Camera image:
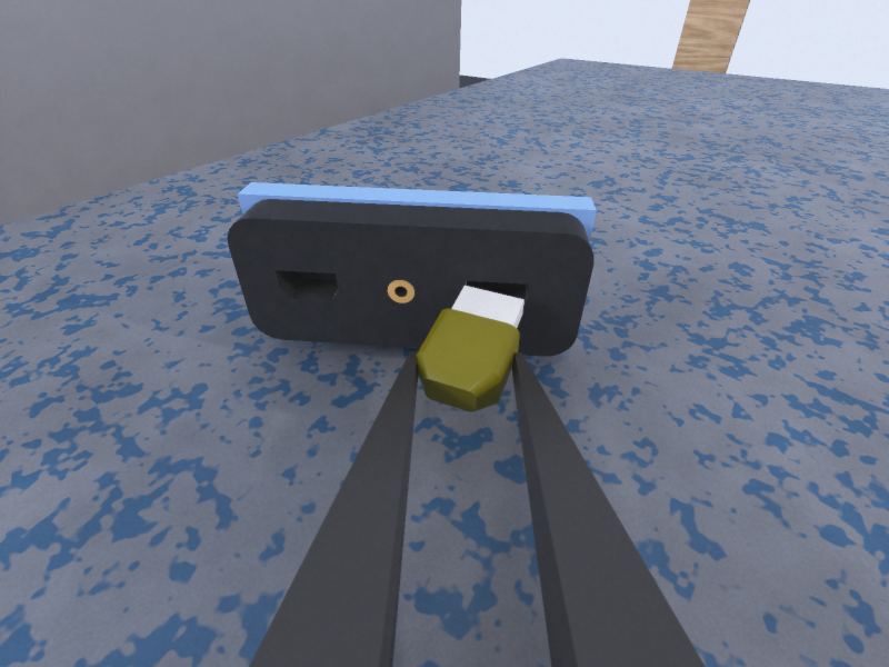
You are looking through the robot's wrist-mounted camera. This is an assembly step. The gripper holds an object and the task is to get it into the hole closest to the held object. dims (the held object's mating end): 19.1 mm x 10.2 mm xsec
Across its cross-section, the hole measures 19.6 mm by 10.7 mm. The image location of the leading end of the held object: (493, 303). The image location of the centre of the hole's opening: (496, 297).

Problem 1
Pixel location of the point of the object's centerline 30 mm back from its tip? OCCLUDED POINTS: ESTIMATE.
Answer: (459, 375)
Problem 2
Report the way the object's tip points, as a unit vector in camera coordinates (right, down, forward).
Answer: [0.37, -0.69, 0.62]
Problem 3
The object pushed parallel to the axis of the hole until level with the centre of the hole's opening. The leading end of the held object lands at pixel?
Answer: (493, 298)
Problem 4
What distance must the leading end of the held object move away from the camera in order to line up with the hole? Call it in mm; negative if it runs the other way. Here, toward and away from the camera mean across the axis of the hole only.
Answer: -0.5
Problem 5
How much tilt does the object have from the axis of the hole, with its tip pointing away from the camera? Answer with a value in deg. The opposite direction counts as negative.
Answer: -9.5
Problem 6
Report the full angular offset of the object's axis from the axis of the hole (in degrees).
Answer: 20.1°
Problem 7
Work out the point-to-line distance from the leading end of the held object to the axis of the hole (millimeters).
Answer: 1.0 mm
